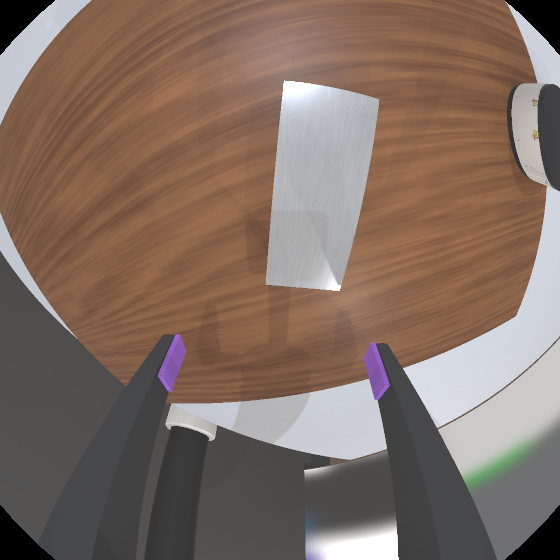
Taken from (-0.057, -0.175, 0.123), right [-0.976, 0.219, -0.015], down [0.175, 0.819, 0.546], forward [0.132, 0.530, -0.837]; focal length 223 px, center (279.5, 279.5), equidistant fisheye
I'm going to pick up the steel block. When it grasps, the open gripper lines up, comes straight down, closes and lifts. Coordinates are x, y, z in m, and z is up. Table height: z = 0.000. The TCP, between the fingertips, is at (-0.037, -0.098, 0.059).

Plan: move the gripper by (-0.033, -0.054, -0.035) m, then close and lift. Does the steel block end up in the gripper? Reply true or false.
true

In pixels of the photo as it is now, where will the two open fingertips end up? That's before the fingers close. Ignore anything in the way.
(223, 193) and (405, 208)

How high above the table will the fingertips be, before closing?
0.023 m

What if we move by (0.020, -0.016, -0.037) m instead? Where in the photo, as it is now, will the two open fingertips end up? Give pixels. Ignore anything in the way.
(165, 280) and (314, 287)

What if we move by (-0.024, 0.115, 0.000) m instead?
(282, 427) and (381, 420)

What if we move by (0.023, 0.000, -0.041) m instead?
(176, 297) and (312, 304)

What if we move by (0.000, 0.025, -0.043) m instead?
(221, 319) and (348, 323)

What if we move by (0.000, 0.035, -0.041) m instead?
(225, 332) and (349, 336)

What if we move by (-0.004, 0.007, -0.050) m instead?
(218, 292) and (351, 298)

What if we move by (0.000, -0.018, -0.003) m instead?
(167, 311) and (366, 320)
